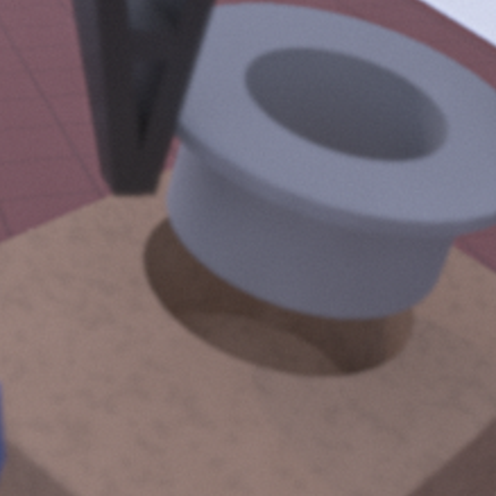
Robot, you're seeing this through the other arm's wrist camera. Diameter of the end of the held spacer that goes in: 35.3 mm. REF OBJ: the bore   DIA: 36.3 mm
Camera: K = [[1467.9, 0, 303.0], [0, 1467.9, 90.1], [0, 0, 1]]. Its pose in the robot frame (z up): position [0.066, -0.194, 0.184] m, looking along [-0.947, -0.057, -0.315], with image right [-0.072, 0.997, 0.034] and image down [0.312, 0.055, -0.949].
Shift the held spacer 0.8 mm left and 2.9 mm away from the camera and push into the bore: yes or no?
Yes. It's already straight, so go ahead.
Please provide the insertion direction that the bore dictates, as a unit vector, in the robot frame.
[-0.15, -0.25, -0.96]
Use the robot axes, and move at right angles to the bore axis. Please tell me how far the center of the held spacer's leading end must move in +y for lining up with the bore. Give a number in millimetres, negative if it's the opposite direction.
-0.5
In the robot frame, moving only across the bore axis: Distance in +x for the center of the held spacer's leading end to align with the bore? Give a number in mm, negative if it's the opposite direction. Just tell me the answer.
-2.9
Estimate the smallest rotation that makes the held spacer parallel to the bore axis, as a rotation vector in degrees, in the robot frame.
[0, 0, 0]
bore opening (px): (280,282)
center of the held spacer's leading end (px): (305,226)
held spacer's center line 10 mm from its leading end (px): (327,159)
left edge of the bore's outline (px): (148,237)
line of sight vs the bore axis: 55.4°
